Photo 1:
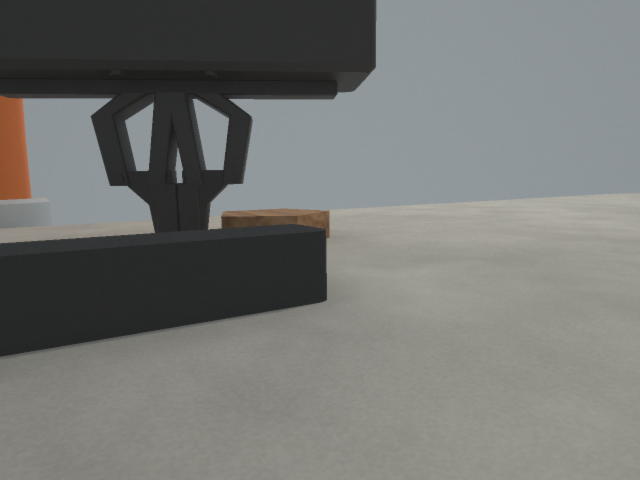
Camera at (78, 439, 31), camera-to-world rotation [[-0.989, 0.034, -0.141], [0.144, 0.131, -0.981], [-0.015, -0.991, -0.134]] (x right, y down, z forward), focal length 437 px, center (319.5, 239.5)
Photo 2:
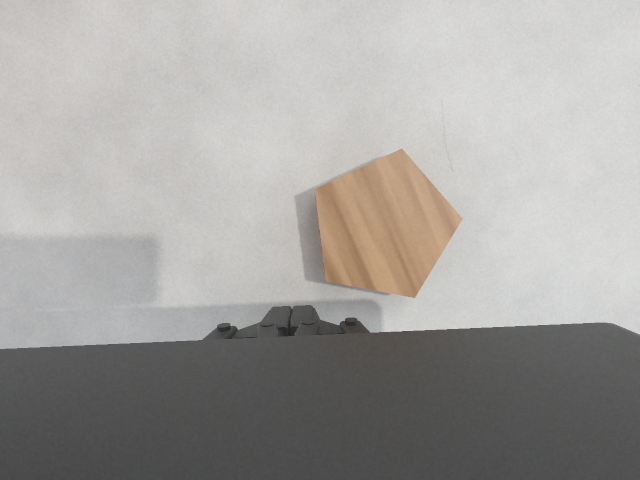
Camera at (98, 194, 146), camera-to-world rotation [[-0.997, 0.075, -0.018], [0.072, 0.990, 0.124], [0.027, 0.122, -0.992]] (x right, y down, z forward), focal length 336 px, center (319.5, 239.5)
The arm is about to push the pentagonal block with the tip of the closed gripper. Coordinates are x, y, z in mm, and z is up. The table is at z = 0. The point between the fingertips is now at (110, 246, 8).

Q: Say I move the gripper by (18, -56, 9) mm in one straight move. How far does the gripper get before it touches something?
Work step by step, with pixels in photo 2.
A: Path of the gripper's tip: (292, 322) to (232, 192)
Height above the table: 8 mm to 17 mm
Nothing is in the way.
Answer: All the way
